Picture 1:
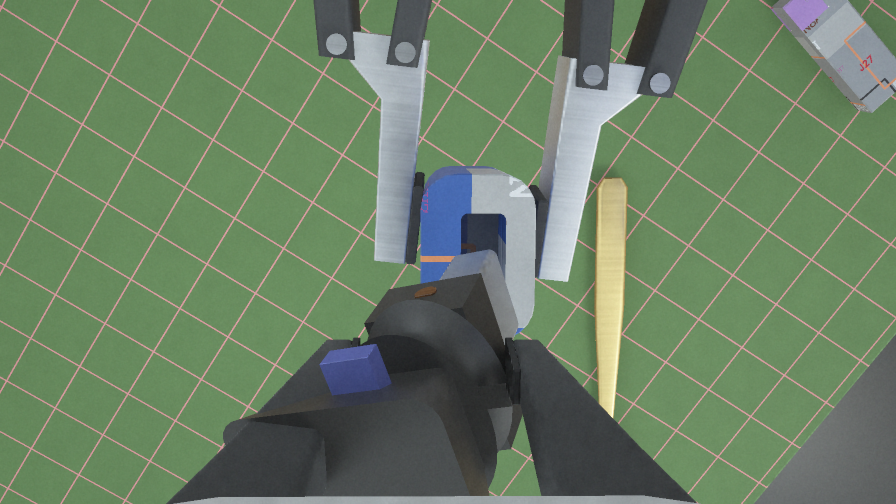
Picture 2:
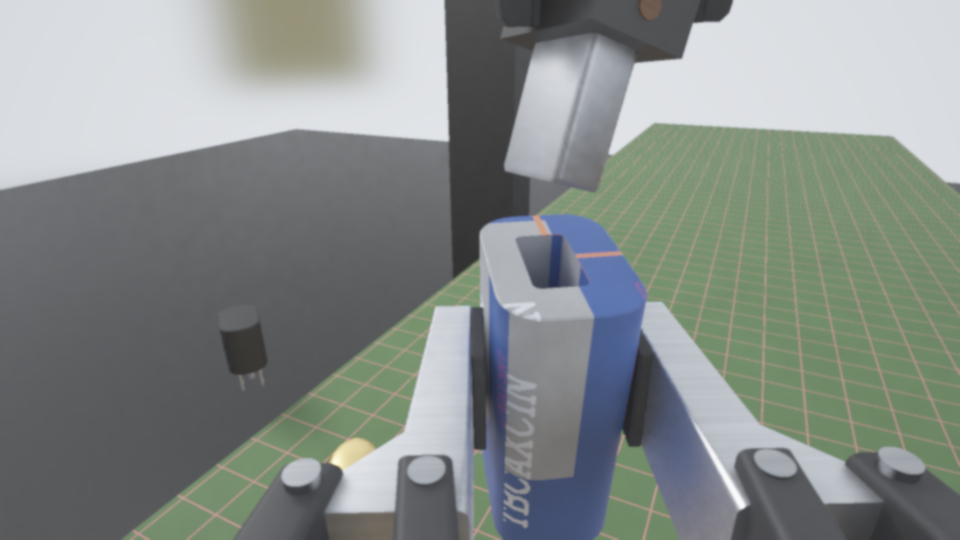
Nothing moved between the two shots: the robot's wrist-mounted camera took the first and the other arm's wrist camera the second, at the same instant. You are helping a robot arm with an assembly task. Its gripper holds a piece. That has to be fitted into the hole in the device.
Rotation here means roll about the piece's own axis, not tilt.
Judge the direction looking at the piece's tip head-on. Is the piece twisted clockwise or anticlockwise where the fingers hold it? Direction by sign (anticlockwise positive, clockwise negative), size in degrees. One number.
-19

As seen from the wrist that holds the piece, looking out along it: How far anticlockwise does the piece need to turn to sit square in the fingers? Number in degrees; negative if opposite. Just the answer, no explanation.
-19

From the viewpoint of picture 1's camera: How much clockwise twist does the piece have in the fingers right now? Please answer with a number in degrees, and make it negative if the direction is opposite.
-19
